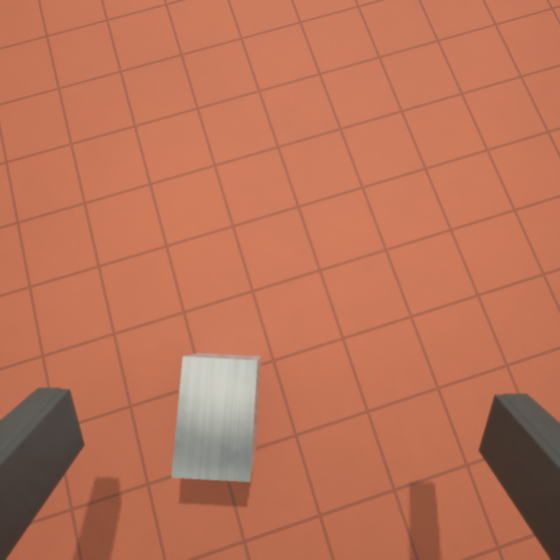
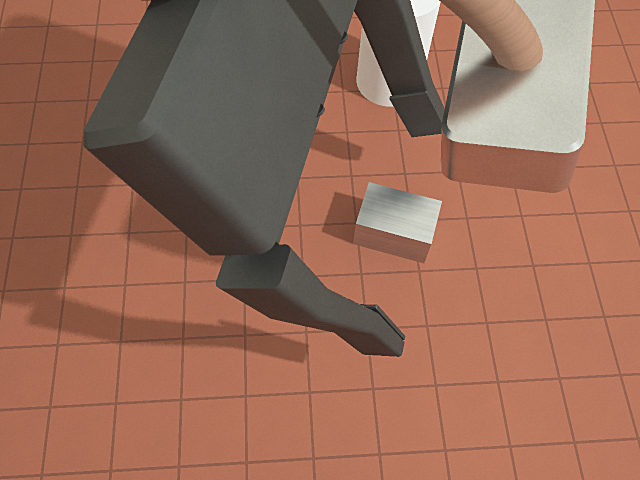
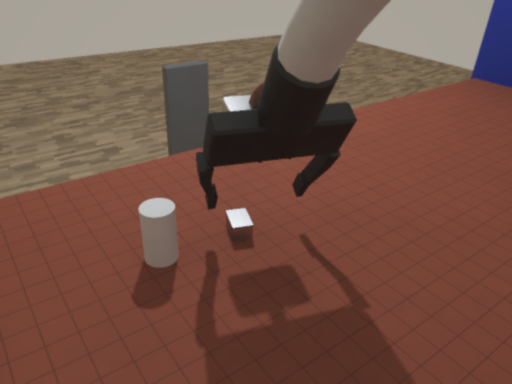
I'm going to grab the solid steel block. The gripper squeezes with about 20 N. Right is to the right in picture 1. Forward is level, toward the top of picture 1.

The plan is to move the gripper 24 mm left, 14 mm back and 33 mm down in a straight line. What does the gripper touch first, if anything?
Nothing
